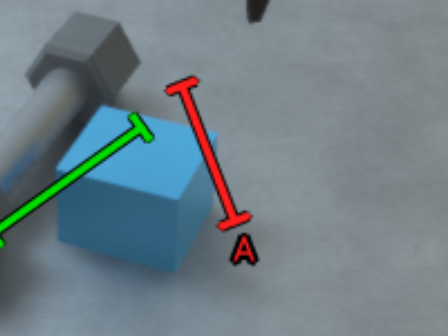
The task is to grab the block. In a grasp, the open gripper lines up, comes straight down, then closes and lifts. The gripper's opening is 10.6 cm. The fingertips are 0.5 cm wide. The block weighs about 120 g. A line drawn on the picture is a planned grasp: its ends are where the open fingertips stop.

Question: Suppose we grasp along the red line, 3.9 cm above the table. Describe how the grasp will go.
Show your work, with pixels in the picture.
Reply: Open fingertips: [181, 85] and [234, 221]
Way in: clear.
The fingers overlap it by 0.4 cm from their tips.
They meet a corner or a slope.
That's too steep for friction to hold.
Answer: It slips out as the fingers close.
